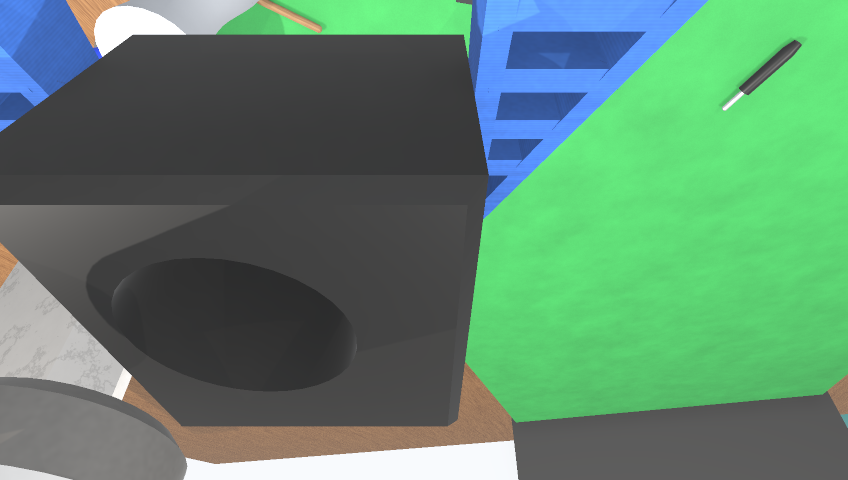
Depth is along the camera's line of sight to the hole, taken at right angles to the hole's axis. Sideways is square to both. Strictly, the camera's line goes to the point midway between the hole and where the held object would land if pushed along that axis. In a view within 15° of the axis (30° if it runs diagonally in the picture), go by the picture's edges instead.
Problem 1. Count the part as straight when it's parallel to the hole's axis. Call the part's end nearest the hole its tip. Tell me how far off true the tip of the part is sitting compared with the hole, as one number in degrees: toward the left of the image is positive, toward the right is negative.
-2°

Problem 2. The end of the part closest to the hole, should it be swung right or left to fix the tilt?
It should be swung left.

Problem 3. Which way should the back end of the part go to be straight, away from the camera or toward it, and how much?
Away from the camera, 4 degrees.

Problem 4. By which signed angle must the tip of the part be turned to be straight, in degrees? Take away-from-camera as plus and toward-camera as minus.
-4°

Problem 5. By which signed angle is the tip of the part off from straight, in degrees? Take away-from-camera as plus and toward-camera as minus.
+4°

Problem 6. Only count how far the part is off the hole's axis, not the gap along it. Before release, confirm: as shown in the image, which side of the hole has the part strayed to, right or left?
Left

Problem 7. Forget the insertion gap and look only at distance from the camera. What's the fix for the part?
Move it toward the camera.

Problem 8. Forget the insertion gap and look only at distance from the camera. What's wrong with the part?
Too far from the camera.

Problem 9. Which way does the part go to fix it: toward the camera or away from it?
Toward the camera, 10.1 mm.
